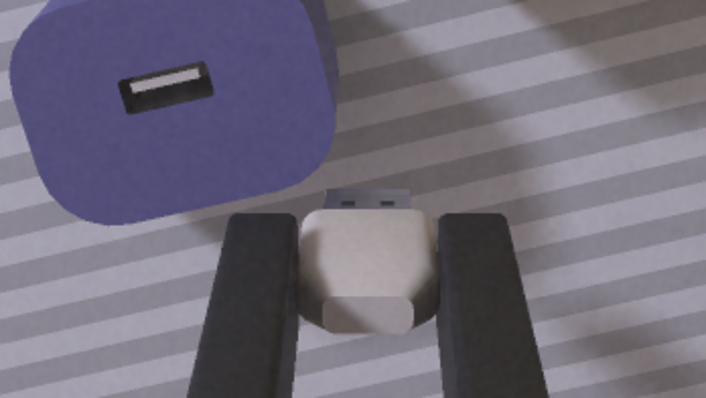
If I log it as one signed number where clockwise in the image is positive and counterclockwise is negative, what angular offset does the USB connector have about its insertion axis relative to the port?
13°

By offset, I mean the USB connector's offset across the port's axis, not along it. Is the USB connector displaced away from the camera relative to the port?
Yes

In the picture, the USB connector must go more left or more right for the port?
More left

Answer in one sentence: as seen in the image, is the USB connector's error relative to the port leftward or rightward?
Its error is rightward.

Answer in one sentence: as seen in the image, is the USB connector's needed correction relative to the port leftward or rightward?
Its needed correction is leftward.
